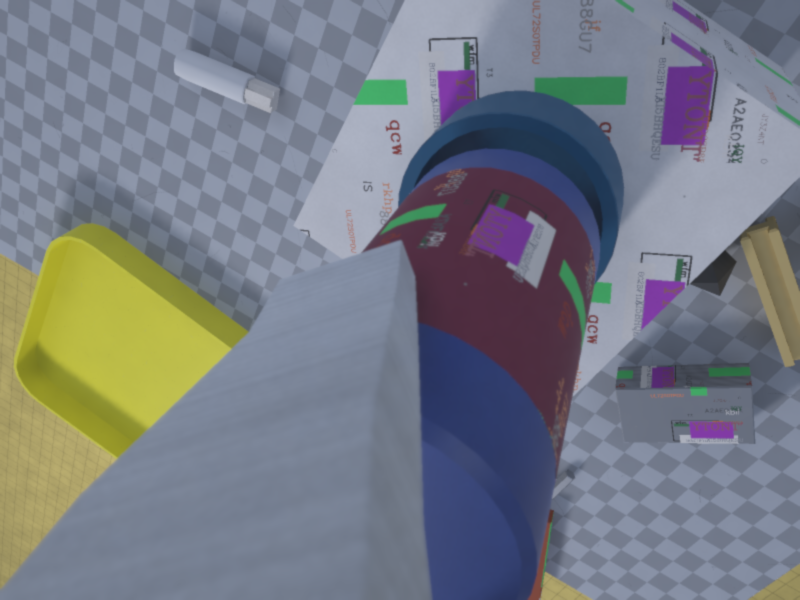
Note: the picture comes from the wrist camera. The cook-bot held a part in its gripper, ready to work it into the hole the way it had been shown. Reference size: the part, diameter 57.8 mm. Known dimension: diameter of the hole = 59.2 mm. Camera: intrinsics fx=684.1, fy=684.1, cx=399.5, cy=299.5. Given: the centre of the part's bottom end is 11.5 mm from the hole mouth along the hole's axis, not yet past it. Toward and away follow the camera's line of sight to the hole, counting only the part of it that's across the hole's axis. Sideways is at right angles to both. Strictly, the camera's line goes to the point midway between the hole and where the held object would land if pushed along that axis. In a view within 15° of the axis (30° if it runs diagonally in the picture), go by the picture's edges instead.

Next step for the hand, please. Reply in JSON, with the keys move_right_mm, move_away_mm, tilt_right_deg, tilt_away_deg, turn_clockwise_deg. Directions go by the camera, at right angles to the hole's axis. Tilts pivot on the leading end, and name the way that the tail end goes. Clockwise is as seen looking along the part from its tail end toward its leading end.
{"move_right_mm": -1.5, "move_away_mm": -0.3, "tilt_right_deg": -1, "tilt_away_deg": -1, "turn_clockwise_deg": 0}
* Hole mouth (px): (502, 223)
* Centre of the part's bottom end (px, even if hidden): (498, 242)
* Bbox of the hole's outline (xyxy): [411, 127, 602, 307]
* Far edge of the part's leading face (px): (463, 309)
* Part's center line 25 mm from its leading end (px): (478, 283)
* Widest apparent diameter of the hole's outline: 195 px
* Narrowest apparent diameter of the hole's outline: 176 px
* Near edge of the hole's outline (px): (545, 138)
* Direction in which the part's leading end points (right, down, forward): [0.32, -0.50, 0.80]
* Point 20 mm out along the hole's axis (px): (487, 251)
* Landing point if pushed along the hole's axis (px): (506, 226)
